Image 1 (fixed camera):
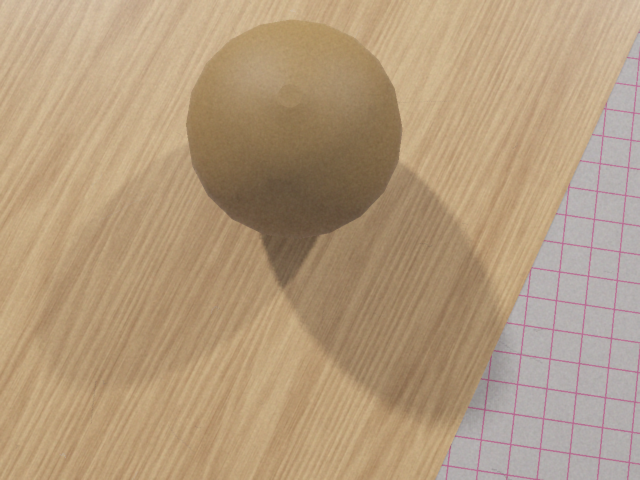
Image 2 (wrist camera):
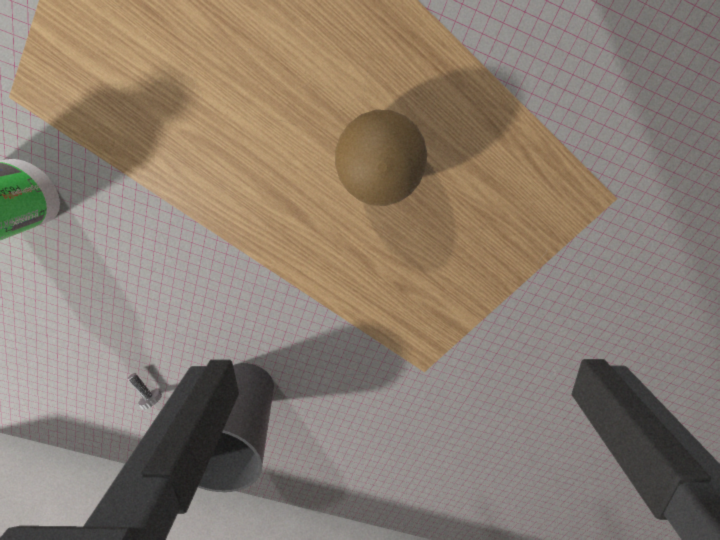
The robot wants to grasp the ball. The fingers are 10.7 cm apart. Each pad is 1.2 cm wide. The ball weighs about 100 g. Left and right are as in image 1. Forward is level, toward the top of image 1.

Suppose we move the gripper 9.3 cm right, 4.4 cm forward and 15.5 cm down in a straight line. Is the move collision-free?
Yes
